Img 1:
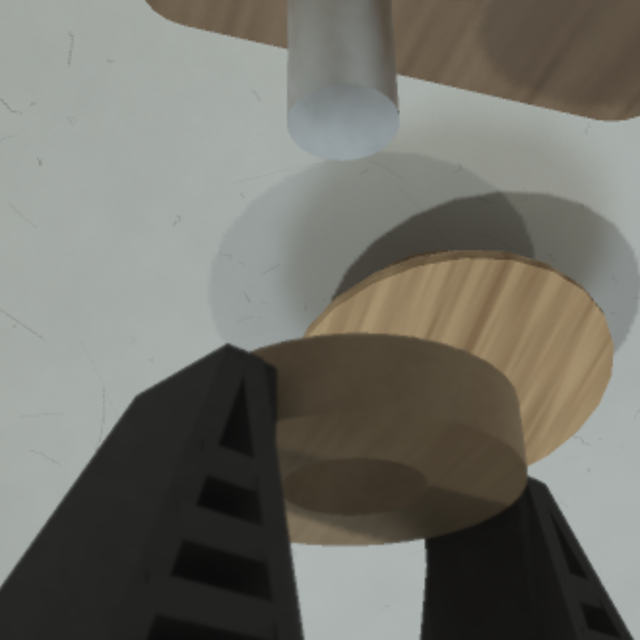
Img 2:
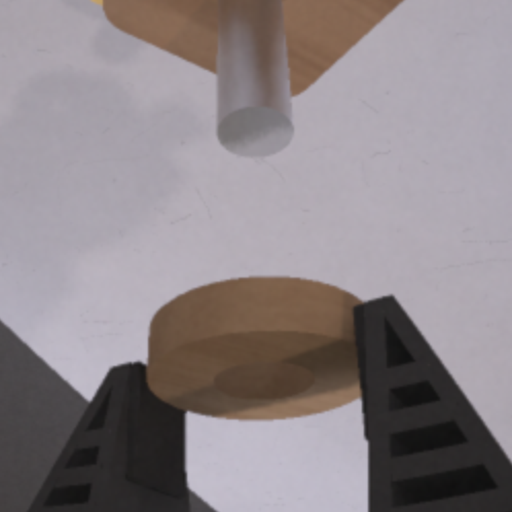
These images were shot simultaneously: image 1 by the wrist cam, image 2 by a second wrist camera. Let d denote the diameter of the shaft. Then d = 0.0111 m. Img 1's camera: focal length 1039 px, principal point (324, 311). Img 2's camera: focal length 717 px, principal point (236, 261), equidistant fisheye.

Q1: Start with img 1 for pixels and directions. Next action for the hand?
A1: It's lined up and straight, so guide it straight on.
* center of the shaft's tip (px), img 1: (343, 123)
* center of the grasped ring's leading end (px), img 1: (352, 415)
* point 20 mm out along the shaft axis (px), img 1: (348, 294)
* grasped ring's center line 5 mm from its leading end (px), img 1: (353, 471)
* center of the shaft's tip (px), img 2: (255, 133)
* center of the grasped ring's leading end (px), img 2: (262, 332)
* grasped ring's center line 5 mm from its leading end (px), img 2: (263, 370)
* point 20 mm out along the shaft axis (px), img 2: (259, 249)
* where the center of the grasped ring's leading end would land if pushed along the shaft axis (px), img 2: (255, 132)
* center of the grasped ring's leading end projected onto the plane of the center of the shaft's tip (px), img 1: (343, 123)
